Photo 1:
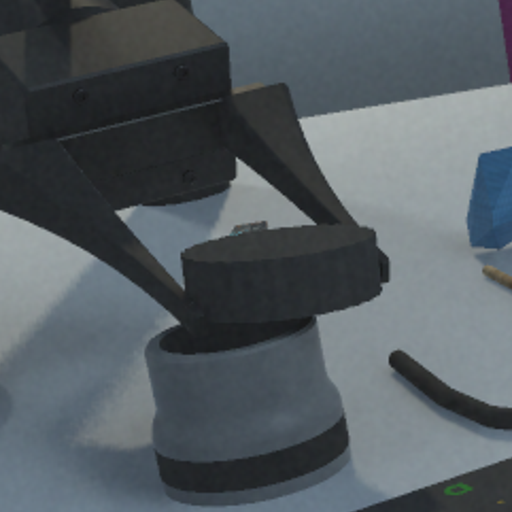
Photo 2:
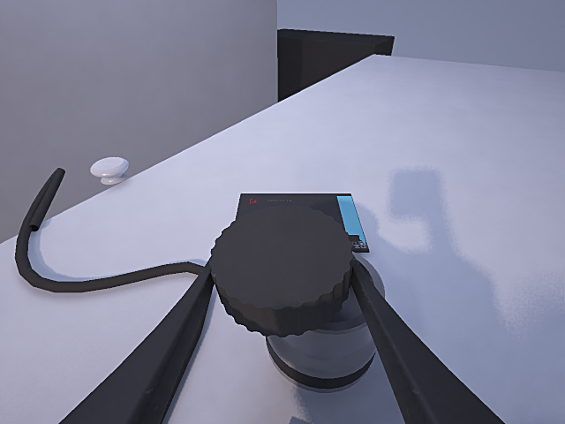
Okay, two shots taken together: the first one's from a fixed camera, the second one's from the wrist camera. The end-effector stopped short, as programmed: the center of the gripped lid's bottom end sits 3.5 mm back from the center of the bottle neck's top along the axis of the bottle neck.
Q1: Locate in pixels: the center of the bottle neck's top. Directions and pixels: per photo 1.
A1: (229, 330)

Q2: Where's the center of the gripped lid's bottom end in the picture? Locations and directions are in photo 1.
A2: (285, 301)

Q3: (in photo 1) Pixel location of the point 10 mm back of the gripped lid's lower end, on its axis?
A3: (280, 265)

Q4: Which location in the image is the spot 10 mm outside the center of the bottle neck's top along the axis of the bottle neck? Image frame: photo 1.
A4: (222, 295)

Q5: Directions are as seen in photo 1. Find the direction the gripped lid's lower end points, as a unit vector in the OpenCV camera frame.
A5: [0.11, 0.96, 0.24]

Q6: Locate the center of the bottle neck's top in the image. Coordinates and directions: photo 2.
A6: (326, 281)

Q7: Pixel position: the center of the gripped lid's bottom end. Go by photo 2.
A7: (283, 276)

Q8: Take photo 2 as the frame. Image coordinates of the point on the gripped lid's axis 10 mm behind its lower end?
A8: (281, 259)

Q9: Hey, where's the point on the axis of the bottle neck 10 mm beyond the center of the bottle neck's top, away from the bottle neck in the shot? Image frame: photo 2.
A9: (328, 264)

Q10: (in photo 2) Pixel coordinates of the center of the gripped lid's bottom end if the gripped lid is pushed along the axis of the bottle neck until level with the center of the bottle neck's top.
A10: (283, 281)

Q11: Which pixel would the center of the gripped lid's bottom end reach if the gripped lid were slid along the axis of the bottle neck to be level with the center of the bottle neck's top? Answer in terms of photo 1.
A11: (287, 313)

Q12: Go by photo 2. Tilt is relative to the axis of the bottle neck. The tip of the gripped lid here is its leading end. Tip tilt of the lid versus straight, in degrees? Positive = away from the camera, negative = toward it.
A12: +2.2°

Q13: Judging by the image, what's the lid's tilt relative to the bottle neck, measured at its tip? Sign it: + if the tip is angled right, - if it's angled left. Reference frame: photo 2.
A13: 4.7°

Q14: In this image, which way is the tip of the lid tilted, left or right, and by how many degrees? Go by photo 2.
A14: Right, 4.7 degrees

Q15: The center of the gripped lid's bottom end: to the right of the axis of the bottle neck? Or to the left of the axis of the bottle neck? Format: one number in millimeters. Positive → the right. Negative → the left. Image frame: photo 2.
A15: -17.7

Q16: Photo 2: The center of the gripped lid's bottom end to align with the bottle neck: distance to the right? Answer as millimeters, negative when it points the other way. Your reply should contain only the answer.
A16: 17.7

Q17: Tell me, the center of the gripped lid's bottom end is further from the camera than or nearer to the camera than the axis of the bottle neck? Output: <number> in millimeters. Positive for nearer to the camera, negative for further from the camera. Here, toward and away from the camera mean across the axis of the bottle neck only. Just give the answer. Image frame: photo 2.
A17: 2.4

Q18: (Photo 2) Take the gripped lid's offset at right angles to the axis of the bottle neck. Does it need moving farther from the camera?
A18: Yes.

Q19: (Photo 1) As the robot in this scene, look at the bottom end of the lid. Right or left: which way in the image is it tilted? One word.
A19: left

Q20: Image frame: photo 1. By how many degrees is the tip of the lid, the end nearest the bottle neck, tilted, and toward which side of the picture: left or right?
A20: 4.0° to the left
